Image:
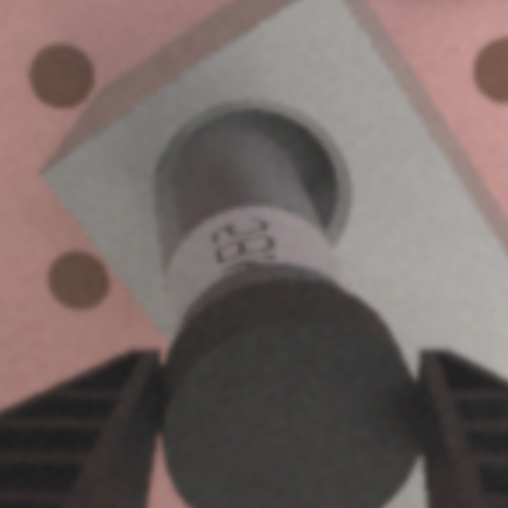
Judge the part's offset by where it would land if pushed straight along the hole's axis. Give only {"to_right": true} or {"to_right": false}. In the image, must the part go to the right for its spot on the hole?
{"to_right": true}
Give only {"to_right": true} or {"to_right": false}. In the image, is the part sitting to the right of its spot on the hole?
{"to_right": false}
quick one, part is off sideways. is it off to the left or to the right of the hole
to the left
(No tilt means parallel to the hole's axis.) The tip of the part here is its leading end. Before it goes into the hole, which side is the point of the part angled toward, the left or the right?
It's angled toward the left.
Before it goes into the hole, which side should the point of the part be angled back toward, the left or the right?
It should be angled back toward the right.
